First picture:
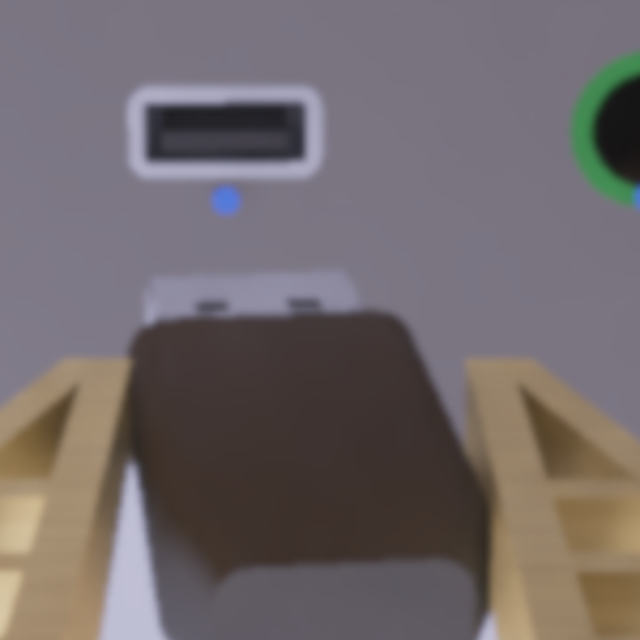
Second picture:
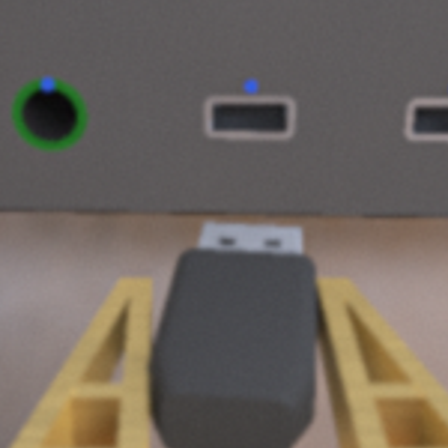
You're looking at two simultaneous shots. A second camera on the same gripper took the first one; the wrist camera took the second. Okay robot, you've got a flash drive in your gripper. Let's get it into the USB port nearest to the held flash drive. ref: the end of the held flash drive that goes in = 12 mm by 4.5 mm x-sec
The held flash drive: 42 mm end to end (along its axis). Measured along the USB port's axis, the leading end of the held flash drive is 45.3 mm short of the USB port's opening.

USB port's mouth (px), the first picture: [225, 132]
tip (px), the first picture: [248, 309]
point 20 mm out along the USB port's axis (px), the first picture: [227, 199]
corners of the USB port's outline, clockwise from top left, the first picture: [142, 101], [307, 100], [307, 162], [143, 164]
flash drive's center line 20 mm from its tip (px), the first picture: [287, 439]
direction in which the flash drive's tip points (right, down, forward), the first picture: [-0.12, -0.33, 0.94]
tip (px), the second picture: [251, 241]
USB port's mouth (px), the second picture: [249, 117]
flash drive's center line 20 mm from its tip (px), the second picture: [241, 314]
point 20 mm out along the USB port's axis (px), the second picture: [253, 164]
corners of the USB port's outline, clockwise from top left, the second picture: [211, 102], [289, 103], [287, 132], [211, 131]
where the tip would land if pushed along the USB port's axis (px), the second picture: [243, 117]
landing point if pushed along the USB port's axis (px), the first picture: [238, 132]

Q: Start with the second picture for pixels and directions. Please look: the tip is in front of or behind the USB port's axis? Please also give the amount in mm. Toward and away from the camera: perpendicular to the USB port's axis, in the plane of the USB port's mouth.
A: 0 mm

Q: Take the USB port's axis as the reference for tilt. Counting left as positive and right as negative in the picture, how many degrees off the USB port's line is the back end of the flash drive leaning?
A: 5°

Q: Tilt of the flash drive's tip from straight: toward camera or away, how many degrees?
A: Away, 3°

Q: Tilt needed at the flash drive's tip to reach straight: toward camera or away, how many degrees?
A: Toward, 3°
